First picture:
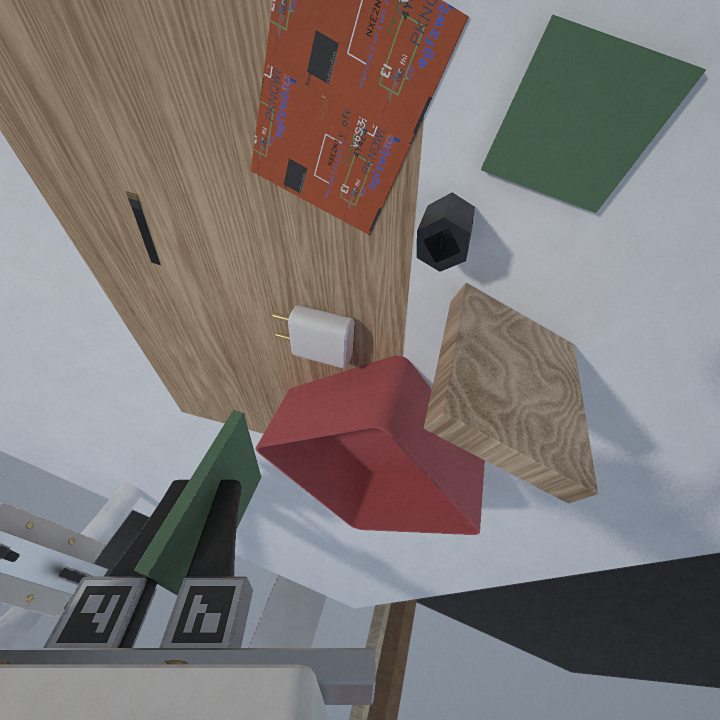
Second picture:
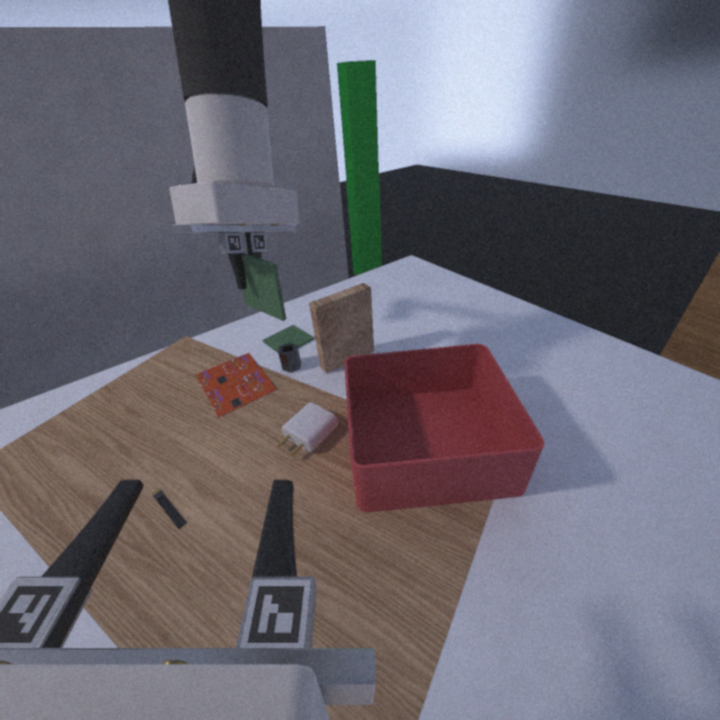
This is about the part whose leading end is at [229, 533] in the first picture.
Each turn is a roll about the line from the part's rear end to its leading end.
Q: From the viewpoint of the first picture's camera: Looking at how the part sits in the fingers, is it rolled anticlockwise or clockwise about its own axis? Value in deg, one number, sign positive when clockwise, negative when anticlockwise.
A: +15.0
